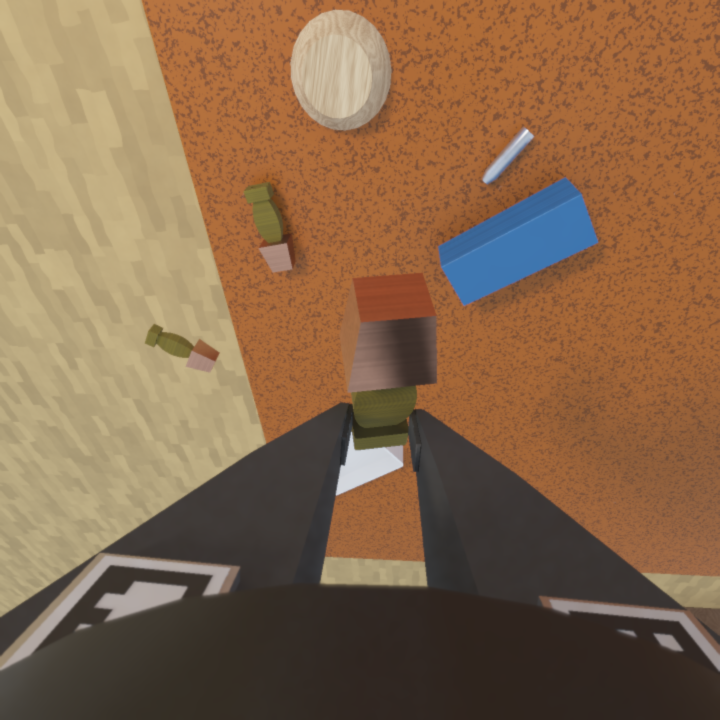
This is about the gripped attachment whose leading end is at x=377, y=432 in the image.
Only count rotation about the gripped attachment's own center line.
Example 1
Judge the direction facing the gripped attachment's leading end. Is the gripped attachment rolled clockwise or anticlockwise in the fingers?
Clockwise
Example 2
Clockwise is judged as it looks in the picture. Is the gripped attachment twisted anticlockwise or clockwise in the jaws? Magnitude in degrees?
Anticlockwise, 13°
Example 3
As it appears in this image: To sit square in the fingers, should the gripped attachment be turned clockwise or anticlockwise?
Clockwise
